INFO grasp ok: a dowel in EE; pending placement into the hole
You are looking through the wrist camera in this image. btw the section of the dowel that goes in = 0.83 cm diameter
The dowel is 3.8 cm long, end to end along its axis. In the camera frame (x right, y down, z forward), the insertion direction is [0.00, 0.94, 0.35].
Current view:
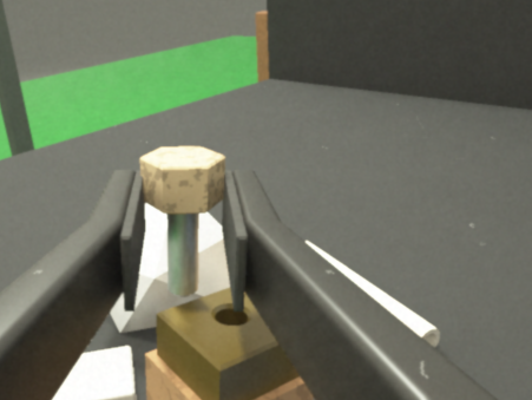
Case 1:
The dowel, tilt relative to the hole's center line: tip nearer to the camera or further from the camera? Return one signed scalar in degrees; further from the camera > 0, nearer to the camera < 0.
0
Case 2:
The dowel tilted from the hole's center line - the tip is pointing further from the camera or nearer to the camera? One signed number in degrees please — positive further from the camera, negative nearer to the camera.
0
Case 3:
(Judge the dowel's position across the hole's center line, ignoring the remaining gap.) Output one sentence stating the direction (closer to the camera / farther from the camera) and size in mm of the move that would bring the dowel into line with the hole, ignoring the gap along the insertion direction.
Move it 7.8 mm closer to the camera.
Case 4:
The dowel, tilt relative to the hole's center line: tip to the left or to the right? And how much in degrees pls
0 degrees
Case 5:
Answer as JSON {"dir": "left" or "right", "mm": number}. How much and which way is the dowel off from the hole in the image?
{"dir": "left", "mm": 12.9}
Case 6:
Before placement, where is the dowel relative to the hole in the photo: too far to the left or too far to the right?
It's too far to the left.
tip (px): [182, 291]
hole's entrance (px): [231, 314]
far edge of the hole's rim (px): [231, 305]
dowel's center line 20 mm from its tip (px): [182, 223]
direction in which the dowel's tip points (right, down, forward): [0.00, 0.94, 0.35]
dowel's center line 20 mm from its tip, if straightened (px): [182, 223]
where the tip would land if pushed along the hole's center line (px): [182, 296]
